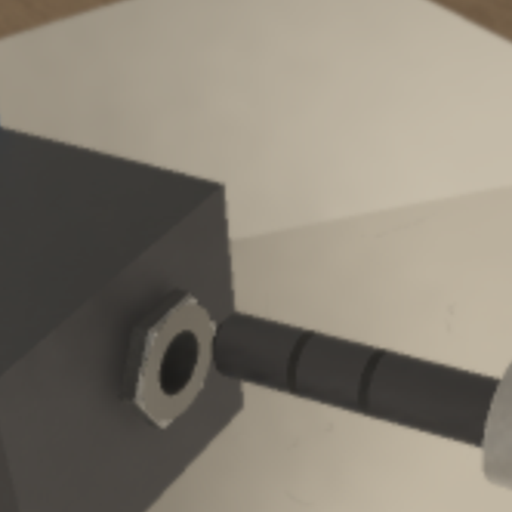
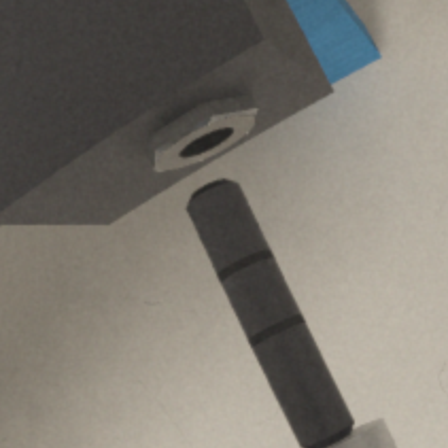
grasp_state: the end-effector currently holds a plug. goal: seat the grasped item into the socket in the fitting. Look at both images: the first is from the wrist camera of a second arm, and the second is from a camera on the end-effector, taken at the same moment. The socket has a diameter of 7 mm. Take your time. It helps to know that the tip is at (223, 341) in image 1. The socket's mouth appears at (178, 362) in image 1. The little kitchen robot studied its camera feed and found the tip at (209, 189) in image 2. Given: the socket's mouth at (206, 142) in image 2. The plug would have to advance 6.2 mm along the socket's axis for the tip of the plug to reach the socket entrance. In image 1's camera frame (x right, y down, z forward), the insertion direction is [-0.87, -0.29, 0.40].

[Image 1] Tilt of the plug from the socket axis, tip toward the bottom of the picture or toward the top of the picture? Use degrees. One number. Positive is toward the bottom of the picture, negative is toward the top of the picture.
3
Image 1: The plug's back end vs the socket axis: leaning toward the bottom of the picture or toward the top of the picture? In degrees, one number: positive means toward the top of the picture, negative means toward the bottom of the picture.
3
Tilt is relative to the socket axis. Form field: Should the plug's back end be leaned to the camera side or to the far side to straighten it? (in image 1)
The back end should be leaned 2° to the far side.
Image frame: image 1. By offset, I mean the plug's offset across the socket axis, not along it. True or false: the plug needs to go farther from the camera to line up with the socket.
True
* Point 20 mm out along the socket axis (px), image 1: (352, 421)
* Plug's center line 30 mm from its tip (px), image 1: (510, 418)
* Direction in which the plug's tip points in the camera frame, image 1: [-0.87, -0.24, 0.43]
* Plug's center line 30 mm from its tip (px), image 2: (331, 443)
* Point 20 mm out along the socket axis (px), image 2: (282, 298)
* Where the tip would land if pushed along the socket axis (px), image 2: (185, 139)
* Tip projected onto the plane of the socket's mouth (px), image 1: (171, 324)
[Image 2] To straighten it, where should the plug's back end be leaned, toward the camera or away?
It should be leaned away from the camera.
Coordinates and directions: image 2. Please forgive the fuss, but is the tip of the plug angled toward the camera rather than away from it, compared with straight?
No
